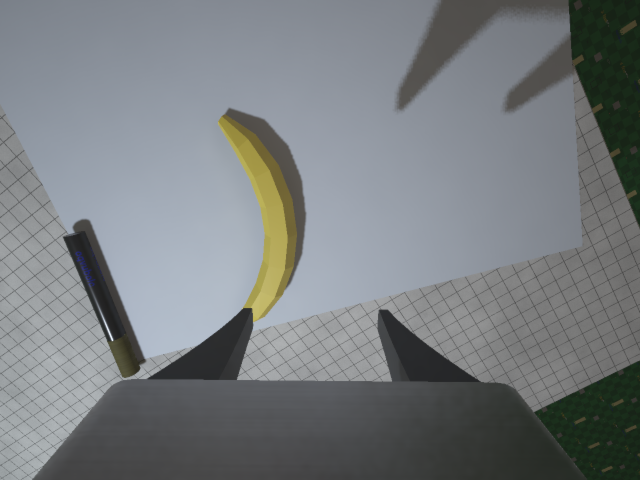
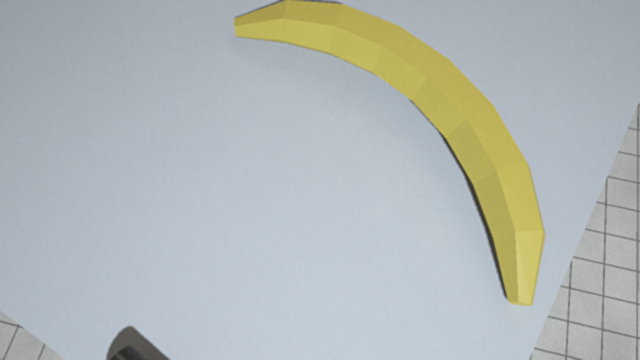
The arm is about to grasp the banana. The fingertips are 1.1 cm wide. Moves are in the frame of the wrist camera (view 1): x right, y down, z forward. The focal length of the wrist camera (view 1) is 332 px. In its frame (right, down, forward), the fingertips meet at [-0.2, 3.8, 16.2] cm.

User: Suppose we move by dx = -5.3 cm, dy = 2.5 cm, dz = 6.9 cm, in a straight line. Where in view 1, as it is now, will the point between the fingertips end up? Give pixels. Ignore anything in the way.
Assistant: [241, 330]

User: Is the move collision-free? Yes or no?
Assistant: Yes
